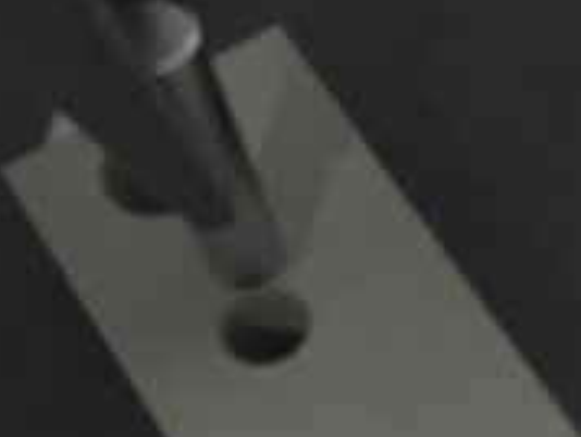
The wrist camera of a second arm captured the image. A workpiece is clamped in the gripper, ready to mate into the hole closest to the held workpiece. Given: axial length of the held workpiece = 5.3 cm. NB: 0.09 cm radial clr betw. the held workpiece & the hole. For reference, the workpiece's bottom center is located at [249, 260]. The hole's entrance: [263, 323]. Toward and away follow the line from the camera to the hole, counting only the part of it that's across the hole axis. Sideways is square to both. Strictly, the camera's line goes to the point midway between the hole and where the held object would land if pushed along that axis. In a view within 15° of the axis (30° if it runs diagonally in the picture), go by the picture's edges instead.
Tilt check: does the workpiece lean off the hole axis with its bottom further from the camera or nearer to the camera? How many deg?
0.9° nearer
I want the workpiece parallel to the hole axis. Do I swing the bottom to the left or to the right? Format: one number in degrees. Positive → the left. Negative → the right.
-1.5
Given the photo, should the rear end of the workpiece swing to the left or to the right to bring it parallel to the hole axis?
Left
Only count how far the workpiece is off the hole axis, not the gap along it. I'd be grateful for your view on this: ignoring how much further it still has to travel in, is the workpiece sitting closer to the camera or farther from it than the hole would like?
farther
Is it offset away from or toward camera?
Away
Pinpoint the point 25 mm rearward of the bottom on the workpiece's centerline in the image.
[206, 164]
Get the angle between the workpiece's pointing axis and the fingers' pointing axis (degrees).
9.7
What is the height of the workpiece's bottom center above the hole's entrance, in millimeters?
5.3
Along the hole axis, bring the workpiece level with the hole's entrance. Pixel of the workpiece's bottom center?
[257, 278]
